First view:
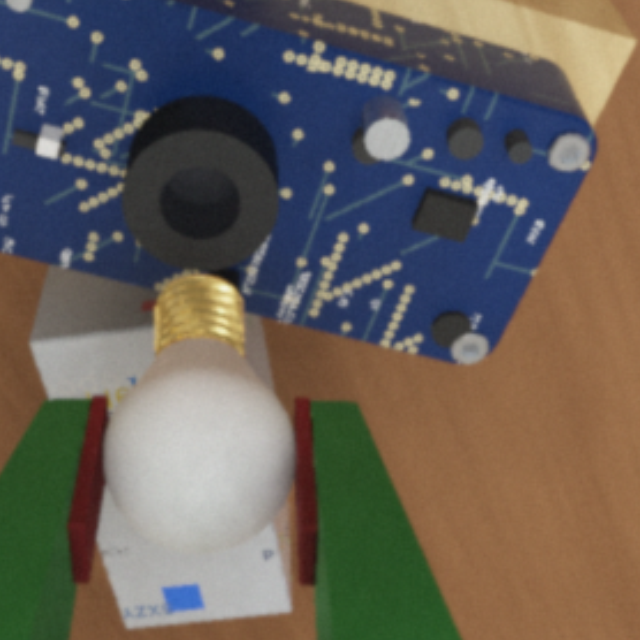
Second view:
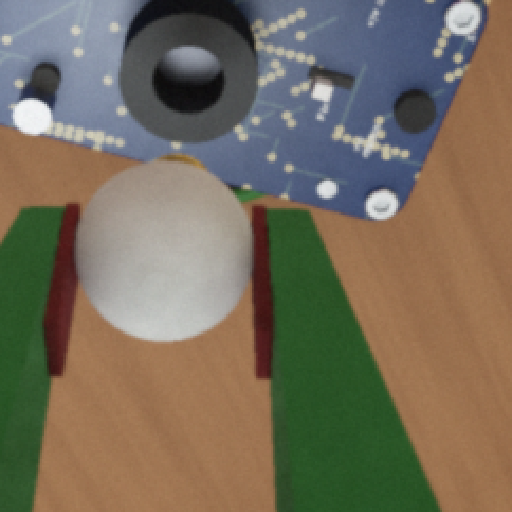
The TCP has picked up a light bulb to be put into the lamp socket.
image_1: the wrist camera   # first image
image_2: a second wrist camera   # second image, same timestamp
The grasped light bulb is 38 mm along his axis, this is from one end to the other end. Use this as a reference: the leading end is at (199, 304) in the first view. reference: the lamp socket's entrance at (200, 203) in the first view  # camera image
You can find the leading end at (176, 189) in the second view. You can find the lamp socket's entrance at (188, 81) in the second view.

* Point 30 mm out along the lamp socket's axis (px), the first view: (192, 308)
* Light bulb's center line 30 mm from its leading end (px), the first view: (200, 481)
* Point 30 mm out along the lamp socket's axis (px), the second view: (185, 159)
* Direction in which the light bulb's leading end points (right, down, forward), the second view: [0.06, -0.34, 0.94]
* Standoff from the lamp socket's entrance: 33.8 mm
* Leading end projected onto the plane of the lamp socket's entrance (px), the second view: (182, 96)
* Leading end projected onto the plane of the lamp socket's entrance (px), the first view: (207, 186)

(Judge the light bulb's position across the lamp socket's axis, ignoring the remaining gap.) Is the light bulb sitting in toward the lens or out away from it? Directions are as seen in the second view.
out

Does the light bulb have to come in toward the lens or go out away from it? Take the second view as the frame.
in

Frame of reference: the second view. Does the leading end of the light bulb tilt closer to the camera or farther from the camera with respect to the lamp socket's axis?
Farther

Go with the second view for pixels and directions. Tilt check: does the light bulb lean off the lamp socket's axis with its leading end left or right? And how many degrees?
Right, 2.5°

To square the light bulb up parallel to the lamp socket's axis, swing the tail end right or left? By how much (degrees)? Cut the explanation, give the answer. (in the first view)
Left, 2.8°

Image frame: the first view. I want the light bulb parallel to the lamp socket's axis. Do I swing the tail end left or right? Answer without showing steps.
Left
